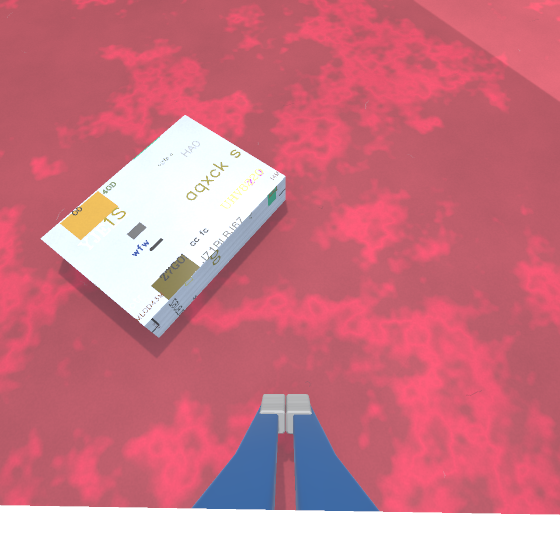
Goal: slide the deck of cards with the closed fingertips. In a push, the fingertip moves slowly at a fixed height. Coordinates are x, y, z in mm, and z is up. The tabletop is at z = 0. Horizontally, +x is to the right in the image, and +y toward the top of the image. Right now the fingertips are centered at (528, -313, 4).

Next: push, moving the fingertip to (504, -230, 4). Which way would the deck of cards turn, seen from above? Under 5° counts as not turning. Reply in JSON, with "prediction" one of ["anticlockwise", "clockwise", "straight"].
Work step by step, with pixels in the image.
The push goes from (285, 403) to (231, 210).
In the image, it goes mostly up.
The center of mass is at (173, 217). Projected to the push's height, it's at (175, 222).
The push's line passes right of the center of mass.
Pushing up, right of the center of mass, turns it counterclockwise.
Answer: {"prediction": "anticlockwise"}
